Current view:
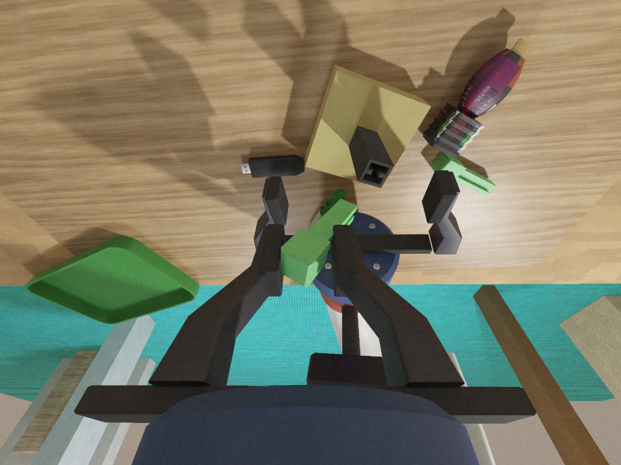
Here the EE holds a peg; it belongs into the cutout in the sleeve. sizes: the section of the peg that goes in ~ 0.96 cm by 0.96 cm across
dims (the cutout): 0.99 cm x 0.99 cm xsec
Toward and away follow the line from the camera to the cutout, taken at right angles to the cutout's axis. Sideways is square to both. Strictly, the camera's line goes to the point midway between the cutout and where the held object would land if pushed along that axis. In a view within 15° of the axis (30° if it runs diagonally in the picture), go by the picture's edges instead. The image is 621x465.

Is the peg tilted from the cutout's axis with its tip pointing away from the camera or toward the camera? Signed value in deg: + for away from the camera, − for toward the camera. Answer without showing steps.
20
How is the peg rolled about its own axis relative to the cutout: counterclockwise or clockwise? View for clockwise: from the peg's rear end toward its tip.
counterclockwise
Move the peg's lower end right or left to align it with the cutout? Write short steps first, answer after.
Tip at x=347, y=209, cutout at x=375, y=173
Gap along the axis ≈ 9.8 mm
Pushed straight in, it lands at x=345, y=198
Its miss has a component of 35.2 px left
Scale that way ≈ 1.91 px/mm
Offset = 35.2 / 1.91 = 18.4 mm
=> right
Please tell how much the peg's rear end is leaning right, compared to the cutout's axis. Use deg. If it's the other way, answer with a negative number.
-24
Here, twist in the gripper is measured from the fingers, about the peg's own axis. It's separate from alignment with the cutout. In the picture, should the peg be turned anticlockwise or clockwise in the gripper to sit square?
anticlockwise
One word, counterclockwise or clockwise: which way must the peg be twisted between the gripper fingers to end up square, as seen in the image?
counterclockwise
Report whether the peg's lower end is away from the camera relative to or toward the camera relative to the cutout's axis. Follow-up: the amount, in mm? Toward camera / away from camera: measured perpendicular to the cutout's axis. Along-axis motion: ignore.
away, 9.8 mm
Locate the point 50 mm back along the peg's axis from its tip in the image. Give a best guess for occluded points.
x=298, y=264
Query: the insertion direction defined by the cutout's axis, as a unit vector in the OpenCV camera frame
[0.00, -0.70, 0.72]
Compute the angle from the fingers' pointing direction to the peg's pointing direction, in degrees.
31 degrees
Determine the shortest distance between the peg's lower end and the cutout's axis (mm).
20.9 mm
